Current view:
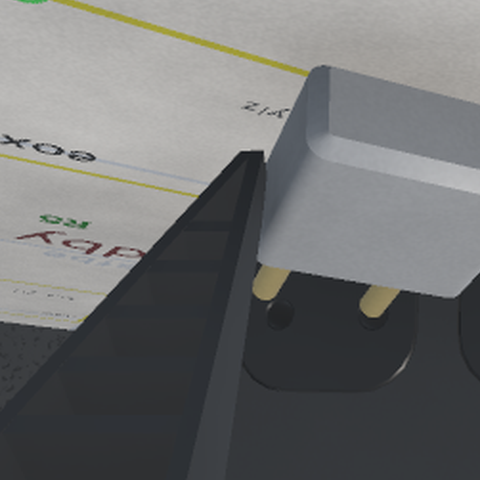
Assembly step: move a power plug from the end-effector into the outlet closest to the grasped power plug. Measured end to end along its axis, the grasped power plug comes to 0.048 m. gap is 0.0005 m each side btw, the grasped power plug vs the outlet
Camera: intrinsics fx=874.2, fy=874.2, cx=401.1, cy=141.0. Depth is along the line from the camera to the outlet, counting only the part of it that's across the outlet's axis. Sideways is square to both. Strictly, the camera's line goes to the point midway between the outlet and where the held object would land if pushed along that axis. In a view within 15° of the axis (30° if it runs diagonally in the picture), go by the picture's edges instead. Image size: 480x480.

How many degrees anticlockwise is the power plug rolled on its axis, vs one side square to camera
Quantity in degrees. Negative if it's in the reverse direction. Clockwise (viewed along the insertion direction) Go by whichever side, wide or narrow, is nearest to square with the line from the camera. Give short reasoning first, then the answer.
Across its tip, its midline runs from [251, 287] to [381, 309]
Square to the camera, that would run from [262, 260] to [374, 337]
So it's rolled about 29° anticlockwise
Answer: 29
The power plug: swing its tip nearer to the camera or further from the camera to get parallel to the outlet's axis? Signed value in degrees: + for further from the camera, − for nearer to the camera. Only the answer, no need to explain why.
-24
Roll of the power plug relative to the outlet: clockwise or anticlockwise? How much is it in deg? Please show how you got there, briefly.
Across its tip, its midline runs from [251, 287] to [381, 309]
Matched to the outlet, that would run from [251, 284] to [381, 312]
So it's rolled about 3° anticlockwise
Answer: anticlockwise, 3°
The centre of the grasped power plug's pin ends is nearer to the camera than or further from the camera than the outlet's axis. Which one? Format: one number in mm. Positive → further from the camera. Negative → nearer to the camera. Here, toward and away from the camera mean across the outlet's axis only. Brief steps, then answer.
Tip at [318, 298], outlet at [325, 314]
Gap along the axis ≈ 21.2 mm
Pushed straight in, it lands at [353, 321]
Its miss has a component of 27.4 px nearer to the camera
Scale that way ≈ 4.88 px/mm
Offset = 27.4 / 4.88 = 5.6 mm
Answer: -5.6
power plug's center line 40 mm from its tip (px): [411, 162]
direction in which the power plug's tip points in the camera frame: [-0.39, 0.60, 0.70]
